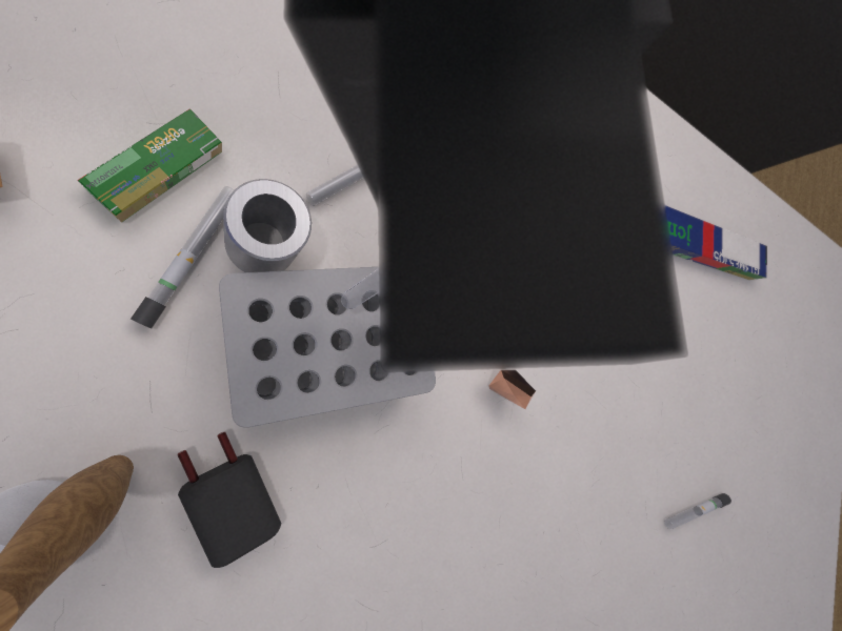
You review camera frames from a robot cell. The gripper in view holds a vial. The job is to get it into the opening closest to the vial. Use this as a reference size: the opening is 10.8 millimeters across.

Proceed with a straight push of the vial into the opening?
No. Tilt the vial's rear end 14° left and 14° down in the image, pivoting on its leading end. Move the vial 2 mm right and 1 mm up in the image. Then push it straight in.
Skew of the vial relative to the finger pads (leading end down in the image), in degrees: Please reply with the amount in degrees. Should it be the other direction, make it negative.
8
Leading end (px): [348, 301]
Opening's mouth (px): [337, 304]
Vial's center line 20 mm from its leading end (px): [371, 285]
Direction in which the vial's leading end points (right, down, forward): [-0.61, 0.30, 0.73]
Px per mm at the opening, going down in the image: 1.9
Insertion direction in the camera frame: [-0.42, 0.07, 0.90]
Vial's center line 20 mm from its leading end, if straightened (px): [360, 296]
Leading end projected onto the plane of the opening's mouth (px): [334, 306]
